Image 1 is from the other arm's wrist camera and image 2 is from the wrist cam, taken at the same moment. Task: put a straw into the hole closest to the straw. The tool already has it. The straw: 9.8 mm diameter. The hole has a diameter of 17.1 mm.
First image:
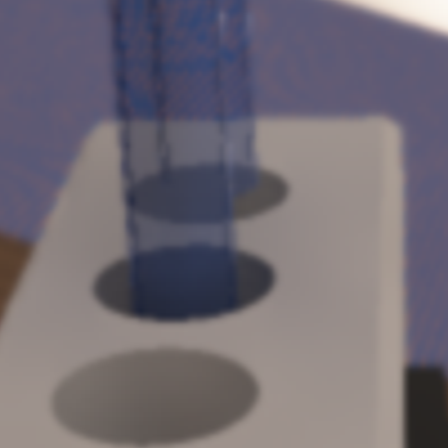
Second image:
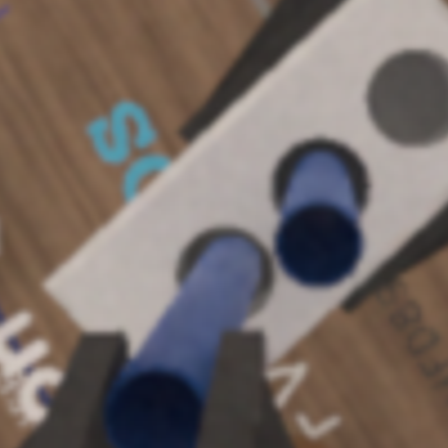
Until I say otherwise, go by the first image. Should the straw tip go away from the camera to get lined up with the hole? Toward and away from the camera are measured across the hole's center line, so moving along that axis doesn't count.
Yes
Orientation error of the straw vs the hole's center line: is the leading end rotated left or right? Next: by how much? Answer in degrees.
0°
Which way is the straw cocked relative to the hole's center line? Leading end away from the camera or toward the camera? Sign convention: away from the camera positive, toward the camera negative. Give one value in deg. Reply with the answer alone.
0
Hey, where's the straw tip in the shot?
(209, 183)
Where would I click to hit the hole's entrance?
(207, 192)
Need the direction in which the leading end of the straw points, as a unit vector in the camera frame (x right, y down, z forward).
[0.02, 0.94, 0.34]
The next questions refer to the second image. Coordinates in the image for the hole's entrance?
(225, 275)
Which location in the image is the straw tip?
(231, 265)
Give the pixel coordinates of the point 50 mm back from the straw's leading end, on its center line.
(214, 299)
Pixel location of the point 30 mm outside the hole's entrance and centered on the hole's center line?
(214, 295)
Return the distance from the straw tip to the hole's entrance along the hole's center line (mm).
1.9 mm
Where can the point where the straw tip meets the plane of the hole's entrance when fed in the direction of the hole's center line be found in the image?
(232, 264)
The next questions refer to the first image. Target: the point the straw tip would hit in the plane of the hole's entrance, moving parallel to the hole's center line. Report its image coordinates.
(210, 200)
